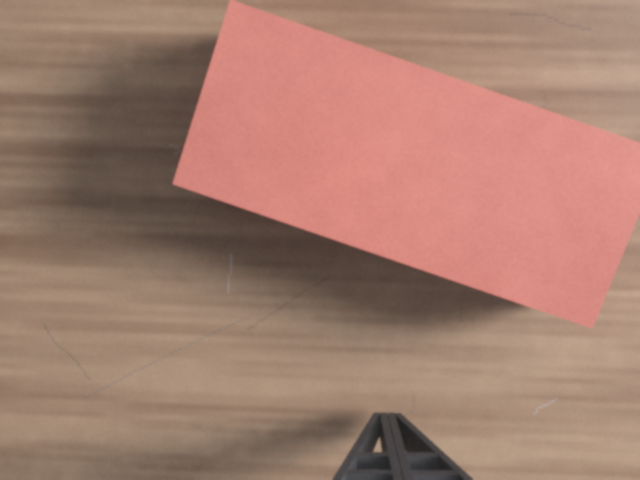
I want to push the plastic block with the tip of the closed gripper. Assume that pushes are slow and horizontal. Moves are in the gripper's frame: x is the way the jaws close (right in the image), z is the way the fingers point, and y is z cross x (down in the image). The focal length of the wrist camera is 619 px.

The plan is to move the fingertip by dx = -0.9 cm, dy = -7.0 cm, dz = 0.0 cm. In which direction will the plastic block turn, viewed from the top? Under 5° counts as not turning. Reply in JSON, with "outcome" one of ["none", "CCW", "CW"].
{"outcome": "CW"}

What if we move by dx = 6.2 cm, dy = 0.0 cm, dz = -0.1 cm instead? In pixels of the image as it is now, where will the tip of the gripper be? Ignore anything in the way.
(626, 426)
